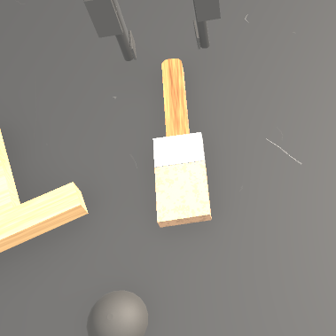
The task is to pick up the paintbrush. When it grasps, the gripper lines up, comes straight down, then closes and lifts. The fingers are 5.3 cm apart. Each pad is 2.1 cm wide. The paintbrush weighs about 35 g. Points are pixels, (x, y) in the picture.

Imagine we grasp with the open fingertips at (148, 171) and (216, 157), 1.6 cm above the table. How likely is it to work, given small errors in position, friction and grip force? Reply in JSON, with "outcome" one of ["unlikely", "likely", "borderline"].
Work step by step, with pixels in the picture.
Way in: clear.
Between the pads: nothing. They close 0.3 cm short of it.
Answer: {"outcome": "unlikely"}
